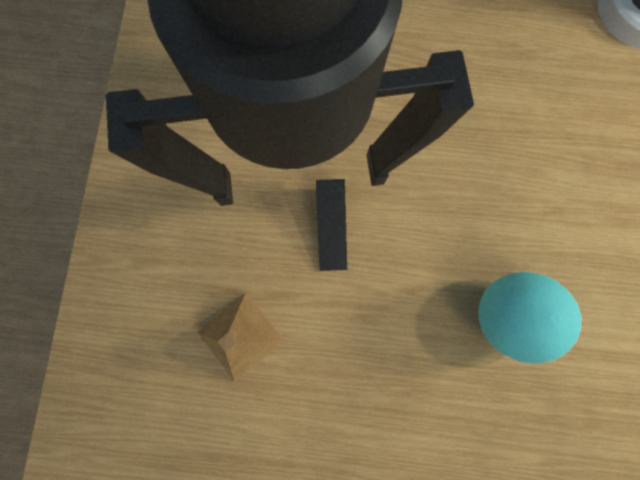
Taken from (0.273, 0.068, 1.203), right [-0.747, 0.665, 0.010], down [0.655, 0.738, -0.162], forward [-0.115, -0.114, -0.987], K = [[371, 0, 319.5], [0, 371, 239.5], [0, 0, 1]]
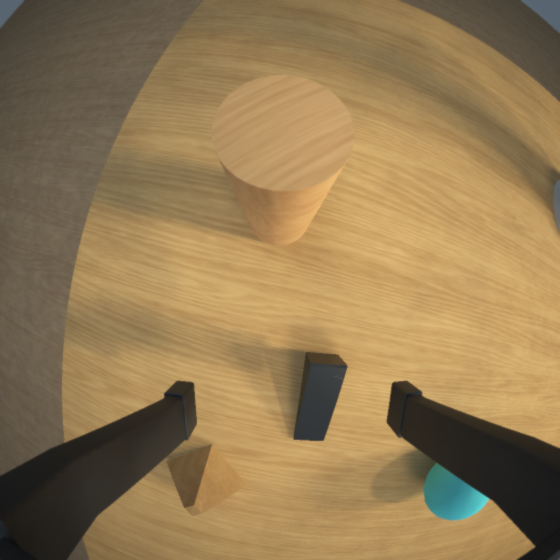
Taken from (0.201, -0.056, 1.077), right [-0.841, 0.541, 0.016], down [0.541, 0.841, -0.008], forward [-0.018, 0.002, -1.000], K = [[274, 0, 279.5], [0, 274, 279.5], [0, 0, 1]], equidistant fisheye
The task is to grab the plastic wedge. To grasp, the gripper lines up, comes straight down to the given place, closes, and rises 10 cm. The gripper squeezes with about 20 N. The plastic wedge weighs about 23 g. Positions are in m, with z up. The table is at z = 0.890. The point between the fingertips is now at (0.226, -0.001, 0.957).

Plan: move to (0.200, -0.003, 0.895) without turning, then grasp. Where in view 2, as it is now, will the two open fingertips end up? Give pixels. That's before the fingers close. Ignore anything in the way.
(248, 346) and (382, 345)

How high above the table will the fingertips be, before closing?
0.005 m

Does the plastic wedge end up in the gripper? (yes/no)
yes
